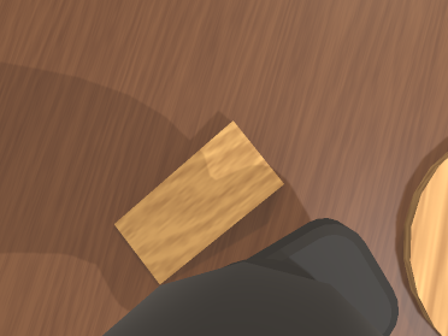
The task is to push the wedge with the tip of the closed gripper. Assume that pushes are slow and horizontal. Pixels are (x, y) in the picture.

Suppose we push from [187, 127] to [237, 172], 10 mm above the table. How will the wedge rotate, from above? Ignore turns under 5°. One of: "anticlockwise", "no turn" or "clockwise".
clockwise
